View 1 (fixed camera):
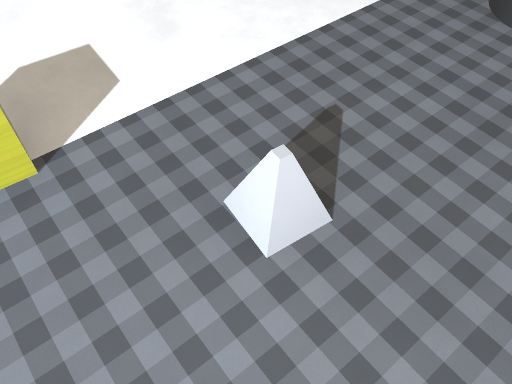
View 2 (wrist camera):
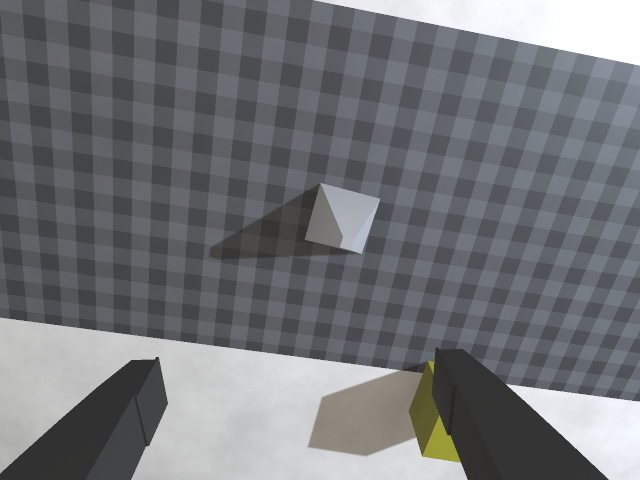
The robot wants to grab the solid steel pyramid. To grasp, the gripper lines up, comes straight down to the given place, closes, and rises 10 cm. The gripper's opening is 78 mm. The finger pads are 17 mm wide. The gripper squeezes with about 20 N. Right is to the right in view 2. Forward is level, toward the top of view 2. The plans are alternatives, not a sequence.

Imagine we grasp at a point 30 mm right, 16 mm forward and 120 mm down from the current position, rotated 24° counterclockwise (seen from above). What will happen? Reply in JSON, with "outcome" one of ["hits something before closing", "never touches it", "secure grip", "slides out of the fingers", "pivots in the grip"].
{"outcome": "slides out of the fingers"}

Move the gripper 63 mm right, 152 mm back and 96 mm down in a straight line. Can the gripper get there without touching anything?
Yes.

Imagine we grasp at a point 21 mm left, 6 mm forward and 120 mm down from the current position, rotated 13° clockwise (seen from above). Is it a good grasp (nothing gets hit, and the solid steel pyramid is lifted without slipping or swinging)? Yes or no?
No

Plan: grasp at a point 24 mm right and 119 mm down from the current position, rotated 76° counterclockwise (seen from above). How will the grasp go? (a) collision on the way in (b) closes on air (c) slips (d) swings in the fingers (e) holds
e

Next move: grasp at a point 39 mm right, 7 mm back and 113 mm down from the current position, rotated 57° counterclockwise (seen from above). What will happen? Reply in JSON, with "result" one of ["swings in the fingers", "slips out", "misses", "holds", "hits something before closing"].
{"result": "misses"}

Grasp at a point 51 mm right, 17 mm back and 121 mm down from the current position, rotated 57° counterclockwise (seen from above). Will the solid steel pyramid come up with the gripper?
No

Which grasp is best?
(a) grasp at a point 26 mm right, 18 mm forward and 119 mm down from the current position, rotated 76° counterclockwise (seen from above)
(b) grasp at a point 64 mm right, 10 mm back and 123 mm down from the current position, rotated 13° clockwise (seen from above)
(a)

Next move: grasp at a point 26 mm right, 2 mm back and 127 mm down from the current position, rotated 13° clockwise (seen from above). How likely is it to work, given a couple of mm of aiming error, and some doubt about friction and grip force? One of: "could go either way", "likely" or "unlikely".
likely
